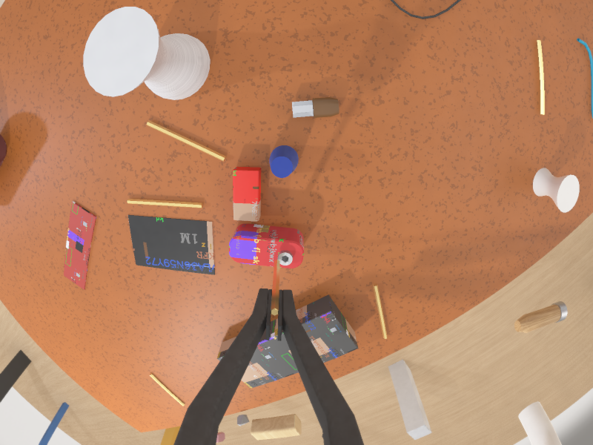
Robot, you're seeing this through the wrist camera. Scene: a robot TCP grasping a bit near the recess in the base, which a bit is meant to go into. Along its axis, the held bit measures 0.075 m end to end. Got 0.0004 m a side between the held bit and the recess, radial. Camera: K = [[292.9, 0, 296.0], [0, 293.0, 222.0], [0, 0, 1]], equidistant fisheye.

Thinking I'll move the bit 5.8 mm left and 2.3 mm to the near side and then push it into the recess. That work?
No. That move goes the wrong way. Swing the bit's back end 8.7° to the far side, pivoting on its tip. Move the bit 5.8 mm right and 2.3 mm to the near side. Then push it straight in.
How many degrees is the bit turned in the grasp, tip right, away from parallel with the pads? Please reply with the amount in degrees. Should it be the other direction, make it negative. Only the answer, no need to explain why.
0.1
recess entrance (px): [285, 259]
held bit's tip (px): [277, 262]
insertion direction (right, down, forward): [0.01, -0.37, 0.93]
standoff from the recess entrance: 2.1 mm
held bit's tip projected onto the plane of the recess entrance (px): [277, 260]
